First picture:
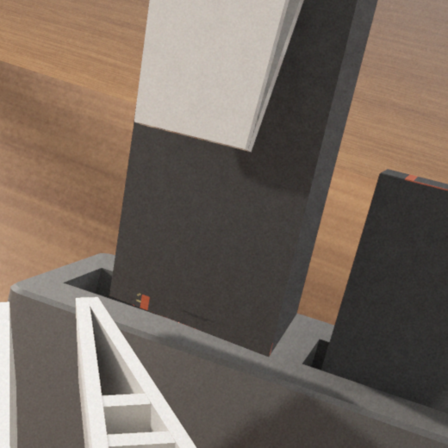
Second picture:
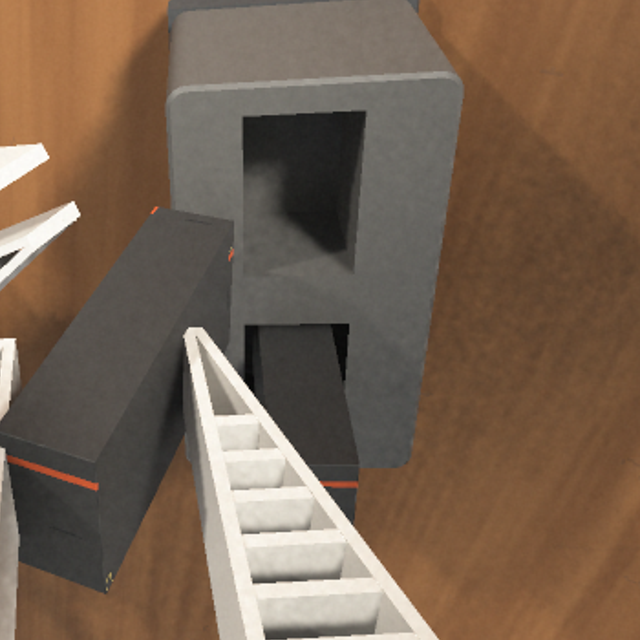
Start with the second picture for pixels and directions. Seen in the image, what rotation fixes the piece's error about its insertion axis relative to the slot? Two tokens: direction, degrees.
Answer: anticlockwise 3

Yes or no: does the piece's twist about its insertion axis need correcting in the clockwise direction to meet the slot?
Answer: No

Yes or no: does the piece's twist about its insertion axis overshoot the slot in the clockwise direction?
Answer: Yes

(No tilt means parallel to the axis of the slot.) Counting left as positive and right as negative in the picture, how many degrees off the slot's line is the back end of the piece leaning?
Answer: 19°

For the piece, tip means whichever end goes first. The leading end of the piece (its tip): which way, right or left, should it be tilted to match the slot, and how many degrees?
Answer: Left, 19°

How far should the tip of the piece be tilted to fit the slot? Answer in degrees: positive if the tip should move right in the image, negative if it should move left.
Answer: -19°

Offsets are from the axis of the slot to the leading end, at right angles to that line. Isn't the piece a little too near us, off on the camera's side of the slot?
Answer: No

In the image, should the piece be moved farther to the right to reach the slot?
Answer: Yes

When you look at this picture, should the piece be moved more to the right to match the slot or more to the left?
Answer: right
